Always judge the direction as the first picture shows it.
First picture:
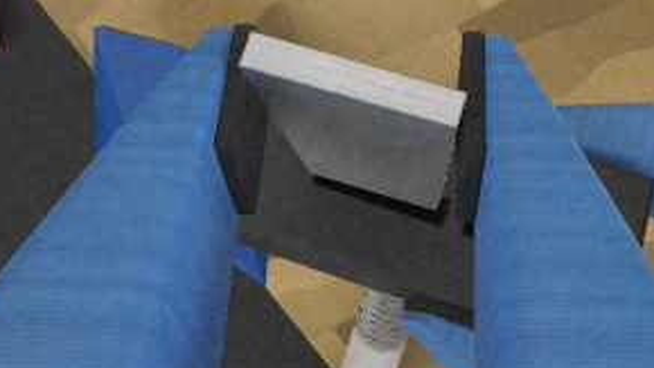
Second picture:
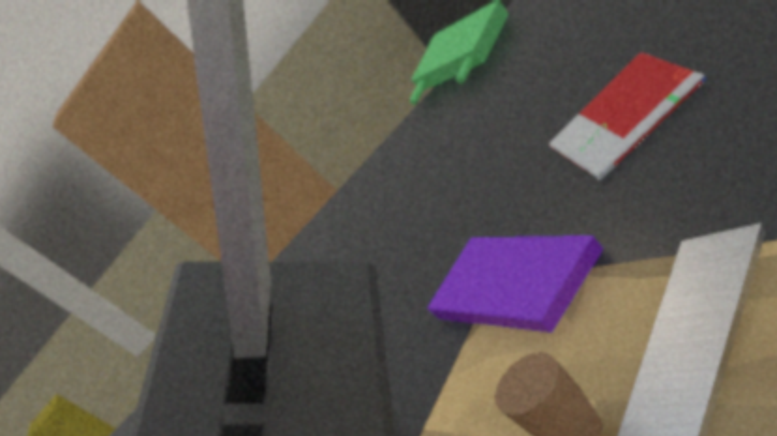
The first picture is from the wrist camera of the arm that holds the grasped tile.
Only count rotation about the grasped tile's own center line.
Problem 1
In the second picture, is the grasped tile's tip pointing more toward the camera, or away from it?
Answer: Away
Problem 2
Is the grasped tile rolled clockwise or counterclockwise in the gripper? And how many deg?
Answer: 15° clockwise
